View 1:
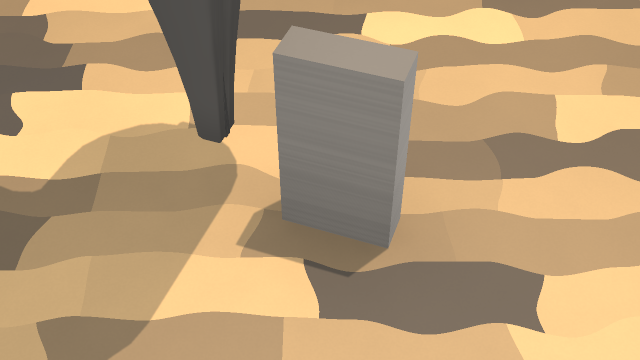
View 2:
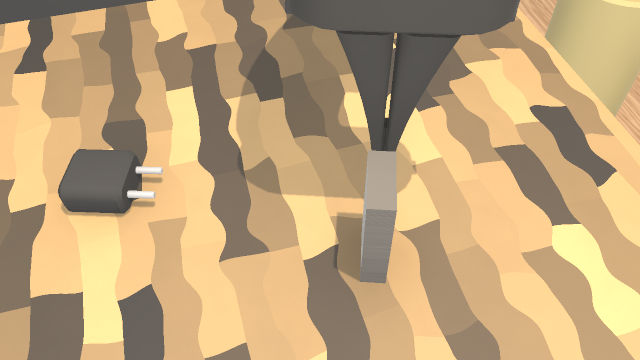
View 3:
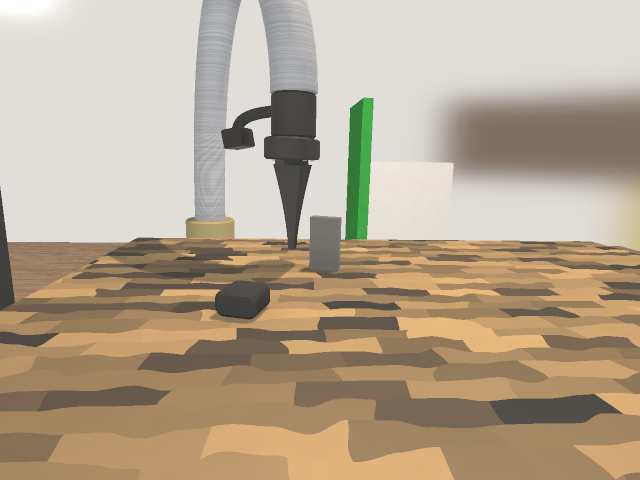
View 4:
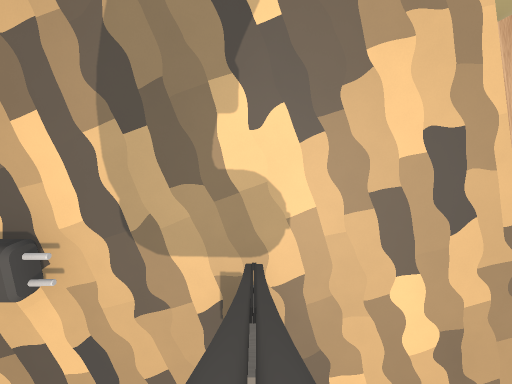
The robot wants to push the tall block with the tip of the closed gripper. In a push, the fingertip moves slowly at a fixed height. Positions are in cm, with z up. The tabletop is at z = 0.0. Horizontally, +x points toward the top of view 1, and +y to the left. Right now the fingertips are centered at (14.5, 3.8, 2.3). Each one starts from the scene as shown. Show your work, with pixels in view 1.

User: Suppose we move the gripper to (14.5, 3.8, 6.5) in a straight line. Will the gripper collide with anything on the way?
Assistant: Path of the gripper's tip: (216, 132) to (202, 22)
Height above the table: 2.3 cm to 6.5 cm
Nothing is in the way.
Answer: No.

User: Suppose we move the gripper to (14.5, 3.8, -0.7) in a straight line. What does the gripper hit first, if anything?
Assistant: Path of the gripper's tip: (216, 132) to (225, 196)
Height above the table: 2.3 cm to -0.7 cm
After 2.3 cm, a finger hits the table at (213, 178).
Answer: The table

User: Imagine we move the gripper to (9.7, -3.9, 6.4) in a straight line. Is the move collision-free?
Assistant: Path of the gripper's tip: (216, 132) to (501, 134)
Height above the table: 2.3 cm to 6.4 cm
After 2.1 cm, a finger hits the tall block at (276, 47).
Answer: No.
